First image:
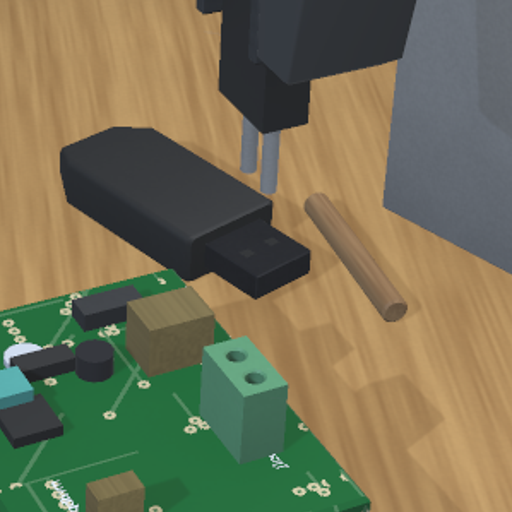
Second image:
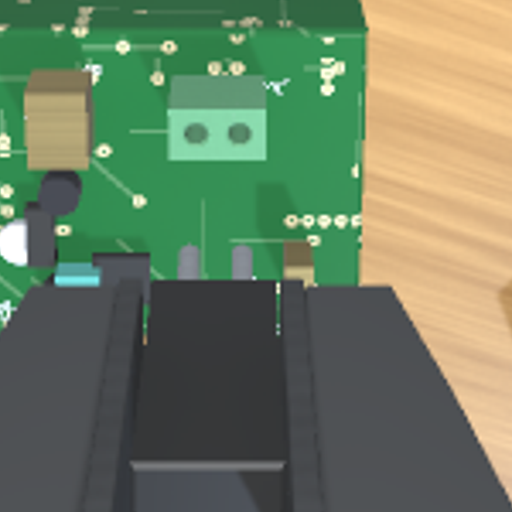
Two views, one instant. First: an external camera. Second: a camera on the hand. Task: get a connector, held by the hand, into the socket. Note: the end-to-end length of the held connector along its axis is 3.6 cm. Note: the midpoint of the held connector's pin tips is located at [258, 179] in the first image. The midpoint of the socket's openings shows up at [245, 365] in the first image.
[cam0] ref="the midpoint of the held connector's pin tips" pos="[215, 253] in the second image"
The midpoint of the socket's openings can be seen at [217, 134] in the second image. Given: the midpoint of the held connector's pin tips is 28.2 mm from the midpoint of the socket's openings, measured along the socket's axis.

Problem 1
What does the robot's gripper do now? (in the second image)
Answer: It's lined up and straight, so slide it straight in.
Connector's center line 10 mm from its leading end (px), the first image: [262, 108]
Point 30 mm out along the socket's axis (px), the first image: [258, 165]
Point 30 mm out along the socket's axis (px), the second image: [213, 262]
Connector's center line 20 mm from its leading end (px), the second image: [212, 372]
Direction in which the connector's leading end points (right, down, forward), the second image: [0.00, -0.32, 0.95]
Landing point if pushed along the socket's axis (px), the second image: [219, 135]
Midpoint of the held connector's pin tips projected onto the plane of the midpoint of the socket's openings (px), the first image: [245, 366]
